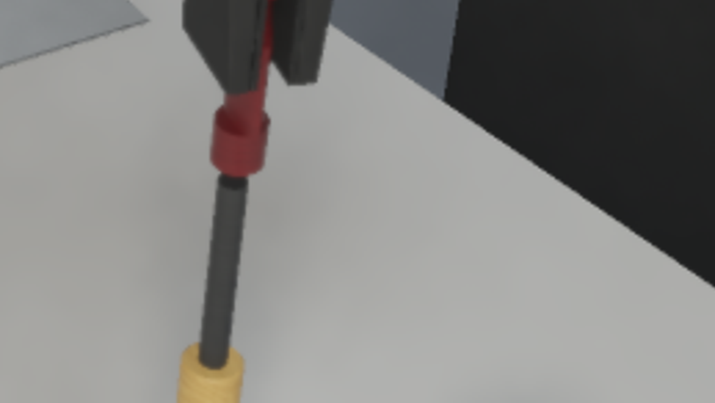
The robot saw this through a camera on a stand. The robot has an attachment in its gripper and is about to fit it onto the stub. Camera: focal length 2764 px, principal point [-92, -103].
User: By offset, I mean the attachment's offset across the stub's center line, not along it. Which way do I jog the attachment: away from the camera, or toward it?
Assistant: toward

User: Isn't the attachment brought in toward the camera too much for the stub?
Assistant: No

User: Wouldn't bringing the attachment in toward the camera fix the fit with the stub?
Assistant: Yes
